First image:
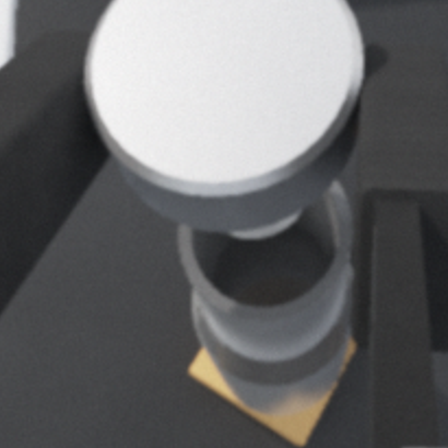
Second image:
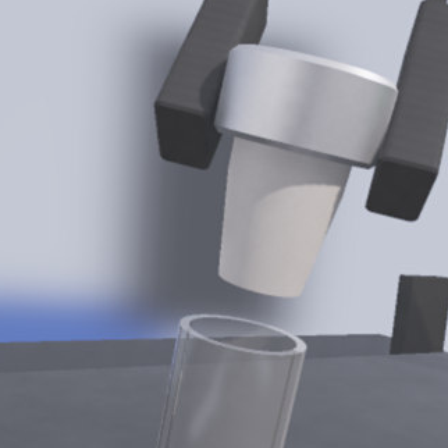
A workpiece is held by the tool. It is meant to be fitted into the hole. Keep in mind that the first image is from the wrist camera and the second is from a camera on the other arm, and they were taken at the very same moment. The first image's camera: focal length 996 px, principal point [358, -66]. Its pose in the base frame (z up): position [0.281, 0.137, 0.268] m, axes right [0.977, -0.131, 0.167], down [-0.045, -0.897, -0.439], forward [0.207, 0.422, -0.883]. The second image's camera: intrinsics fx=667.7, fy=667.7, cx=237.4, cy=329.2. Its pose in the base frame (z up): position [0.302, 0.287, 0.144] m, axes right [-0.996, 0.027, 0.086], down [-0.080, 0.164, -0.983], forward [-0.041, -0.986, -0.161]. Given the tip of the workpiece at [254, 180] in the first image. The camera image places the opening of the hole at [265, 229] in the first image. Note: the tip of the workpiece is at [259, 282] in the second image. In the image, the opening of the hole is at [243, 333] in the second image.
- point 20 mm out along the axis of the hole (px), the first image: [260, 188]
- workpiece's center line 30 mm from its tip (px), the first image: [231, 87]
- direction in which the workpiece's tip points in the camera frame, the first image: [0.00, 0.55, 0.84]
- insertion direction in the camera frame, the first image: [-0.05, 0.51, 0.86]
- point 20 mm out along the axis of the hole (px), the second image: [264, 230]
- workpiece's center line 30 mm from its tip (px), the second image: [303, 114]
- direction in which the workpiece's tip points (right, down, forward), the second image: [-0.23, 0.93, 0.29]
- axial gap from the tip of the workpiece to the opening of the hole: 11 mm
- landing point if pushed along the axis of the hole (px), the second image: [248, 339]
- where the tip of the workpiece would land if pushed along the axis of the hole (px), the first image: [257, 203]
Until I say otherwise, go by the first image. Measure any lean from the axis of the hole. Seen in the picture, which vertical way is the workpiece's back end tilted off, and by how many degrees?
Up, 3°
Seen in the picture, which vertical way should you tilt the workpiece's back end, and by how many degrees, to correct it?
Down, 3°
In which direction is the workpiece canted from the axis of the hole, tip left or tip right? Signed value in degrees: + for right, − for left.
+3
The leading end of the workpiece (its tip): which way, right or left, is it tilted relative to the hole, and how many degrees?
Right, 3°
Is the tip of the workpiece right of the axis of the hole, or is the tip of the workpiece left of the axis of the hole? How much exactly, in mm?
left, 1 mm
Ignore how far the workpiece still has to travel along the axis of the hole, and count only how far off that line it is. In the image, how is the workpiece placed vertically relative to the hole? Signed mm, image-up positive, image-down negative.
+4 mm
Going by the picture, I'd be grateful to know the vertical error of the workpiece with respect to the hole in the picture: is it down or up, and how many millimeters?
Up, 4 mm
